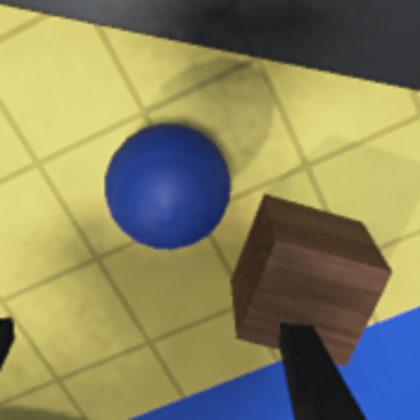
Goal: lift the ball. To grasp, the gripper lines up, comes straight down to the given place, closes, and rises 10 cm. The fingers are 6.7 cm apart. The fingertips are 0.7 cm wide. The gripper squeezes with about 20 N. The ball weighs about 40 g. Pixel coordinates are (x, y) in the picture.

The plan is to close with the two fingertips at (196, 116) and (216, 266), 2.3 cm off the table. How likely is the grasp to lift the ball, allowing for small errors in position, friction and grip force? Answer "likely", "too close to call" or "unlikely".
too close to call
